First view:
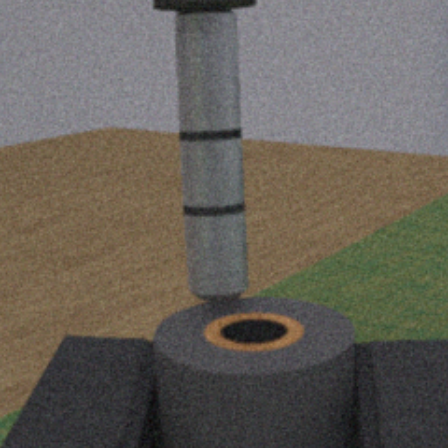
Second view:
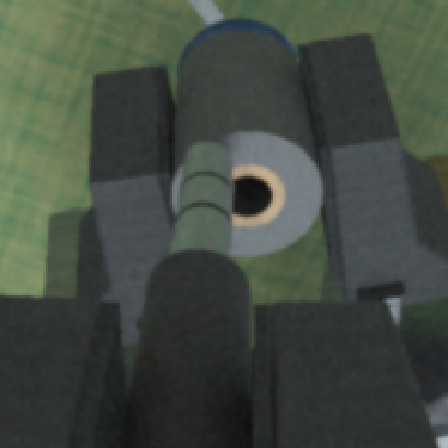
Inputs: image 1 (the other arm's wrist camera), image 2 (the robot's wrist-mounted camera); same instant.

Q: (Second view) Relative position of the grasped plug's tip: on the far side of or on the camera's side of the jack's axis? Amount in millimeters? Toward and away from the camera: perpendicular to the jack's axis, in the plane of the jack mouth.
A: camera's side, 6.4 mm
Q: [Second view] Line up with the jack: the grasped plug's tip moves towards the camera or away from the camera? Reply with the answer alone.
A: away
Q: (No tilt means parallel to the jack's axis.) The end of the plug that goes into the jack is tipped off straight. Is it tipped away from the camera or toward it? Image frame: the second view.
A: away
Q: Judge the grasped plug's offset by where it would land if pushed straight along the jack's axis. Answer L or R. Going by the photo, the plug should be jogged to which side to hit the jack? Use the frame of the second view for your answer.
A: R
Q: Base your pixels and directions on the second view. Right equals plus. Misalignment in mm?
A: -4.7 mm
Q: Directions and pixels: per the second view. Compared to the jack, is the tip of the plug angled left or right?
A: Right.
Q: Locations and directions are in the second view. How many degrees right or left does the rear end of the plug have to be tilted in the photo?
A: 2.3° right.
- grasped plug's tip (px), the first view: (219, 296)
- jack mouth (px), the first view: (254, 331)
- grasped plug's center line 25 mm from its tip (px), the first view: (207, 55)
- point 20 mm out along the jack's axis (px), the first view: (248, 126)
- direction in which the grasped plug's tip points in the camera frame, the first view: [0.04, 1.00, 0.05]
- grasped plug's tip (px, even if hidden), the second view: (208, 161)
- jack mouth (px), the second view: (247, 196)
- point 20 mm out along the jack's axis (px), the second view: (254, 292)
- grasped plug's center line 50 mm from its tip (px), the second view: (188, 421)
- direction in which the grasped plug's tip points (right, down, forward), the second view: [0.01, -0.31, 0.95]
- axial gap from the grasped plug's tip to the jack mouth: 1.1 mm
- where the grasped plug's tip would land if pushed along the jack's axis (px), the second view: (208, 156)
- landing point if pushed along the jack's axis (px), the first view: (219, 306)
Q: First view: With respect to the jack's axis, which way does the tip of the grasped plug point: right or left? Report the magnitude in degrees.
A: right, 1.2°
